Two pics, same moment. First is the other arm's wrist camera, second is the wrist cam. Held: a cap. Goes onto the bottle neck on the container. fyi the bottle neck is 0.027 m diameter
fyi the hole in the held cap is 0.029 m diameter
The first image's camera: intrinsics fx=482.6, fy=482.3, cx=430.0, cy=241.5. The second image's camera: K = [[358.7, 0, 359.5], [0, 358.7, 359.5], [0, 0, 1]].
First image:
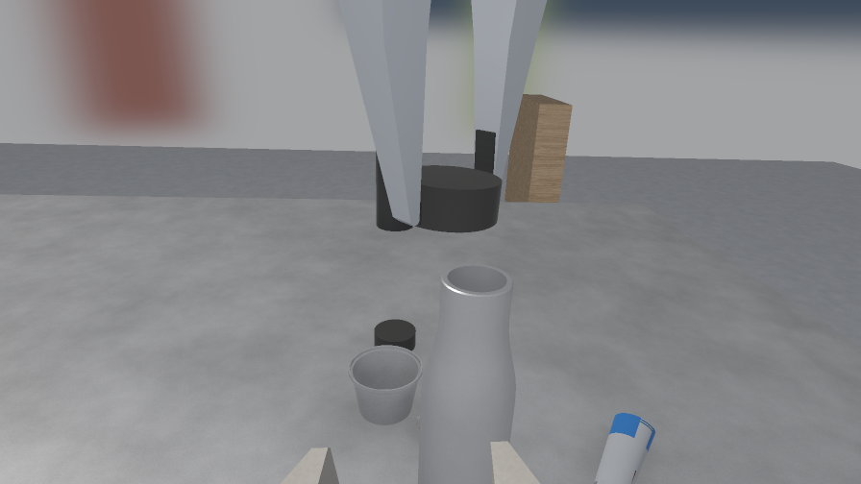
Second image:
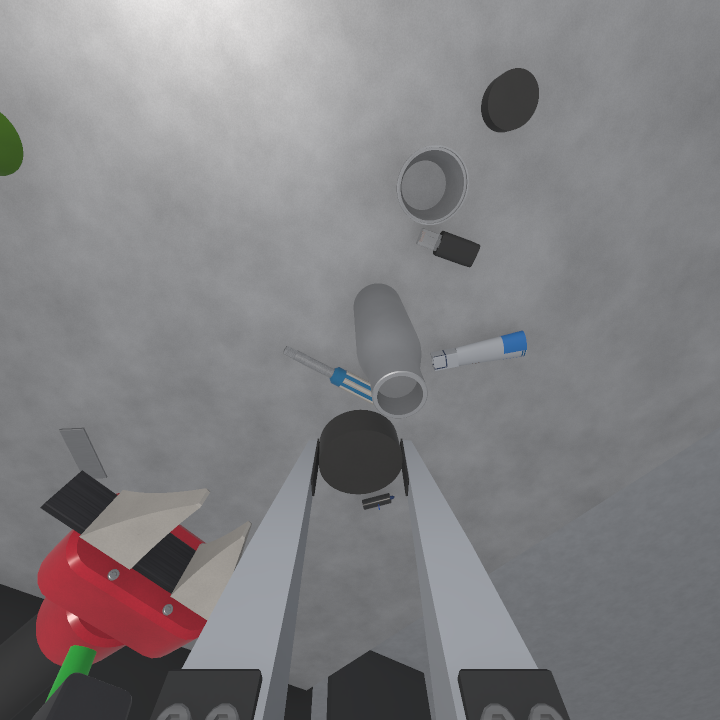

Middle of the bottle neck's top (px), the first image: (477, 278)
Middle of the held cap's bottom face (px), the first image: (447, 216)
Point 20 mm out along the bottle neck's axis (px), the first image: (481, 228)
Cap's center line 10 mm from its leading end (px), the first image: (450, 185)
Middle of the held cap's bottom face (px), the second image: (358, 441)
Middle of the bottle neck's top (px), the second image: (400, 396)
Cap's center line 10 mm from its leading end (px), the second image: (360, 458)
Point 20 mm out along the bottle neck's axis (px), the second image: (406, 421)
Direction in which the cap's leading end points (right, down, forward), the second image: [-0.08, -0.45, 0.89]
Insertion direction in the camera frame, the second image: [-0.04, -0.45, 0.89]
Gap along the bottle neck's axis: 30 mm
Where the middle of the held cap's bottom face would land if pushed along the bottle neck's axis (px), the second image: (356, 401)
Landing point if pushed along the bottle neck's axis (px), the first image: (443, 298)
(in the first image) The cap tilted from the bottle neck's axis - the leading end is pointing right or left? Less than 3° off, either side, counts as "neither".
neither
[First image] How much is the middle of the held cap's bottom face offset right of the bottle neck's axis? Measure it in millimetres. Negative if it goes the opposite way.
-12
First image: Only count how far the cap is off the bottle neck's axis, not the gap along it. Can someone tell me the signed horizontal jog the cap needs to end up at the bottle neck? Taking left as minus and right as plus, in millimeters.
+12 mm
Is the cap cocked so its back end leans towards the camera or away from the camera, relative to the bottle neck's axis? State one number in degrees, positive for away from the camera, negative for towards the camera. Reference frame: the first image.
2
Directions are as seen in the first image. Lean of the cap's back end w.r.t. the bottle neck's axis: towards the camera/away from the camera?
Away
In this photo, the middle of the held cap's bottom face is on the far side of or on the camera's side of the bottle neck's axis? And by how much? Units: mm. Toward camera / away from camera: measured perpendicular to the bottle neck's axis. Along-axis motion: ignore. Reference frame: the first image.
Camera's side, 18 mm
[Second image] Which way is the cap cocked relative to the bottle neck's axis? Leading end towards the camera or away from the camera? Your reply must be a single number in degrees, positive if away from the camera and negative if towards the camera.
-1
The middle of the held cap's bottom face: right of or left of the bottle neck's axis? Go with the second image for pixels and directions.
Left
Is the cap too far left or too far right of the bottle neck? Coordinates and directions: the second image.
left
